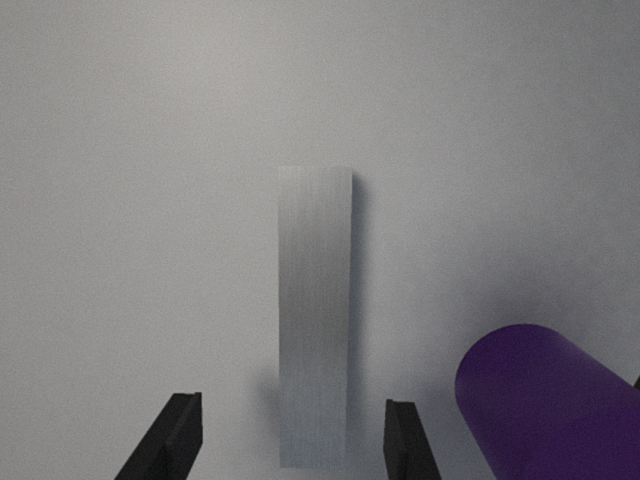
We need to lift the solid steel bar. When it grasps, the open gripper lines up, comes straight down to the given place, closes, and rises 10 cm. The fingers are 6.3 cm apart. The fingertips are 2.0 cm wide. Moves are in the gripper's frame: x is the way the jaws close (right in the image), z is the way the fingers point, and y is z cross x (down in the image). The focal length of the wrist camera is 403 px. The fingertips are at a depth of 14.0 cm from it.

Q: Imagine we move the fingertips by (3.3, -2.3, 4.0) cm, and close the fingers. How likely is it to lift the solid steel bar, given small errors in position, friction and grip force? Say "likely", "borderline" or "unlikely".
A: unlikely

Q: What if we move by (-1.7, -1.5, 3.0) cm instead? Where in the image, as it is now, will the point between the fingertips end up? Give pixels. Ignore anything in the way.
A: (259, 342)

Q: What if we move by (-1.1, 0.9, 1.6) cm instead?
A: (269, 414)

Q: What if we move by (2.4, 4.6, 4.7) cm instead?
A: (349, 449)

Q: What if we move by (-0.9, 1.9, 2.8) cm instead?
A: (277, 421)

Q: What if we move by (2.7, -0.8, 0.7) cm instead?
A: (369, 392)

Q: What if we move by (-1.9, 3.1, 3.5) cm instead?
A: (255, 433)
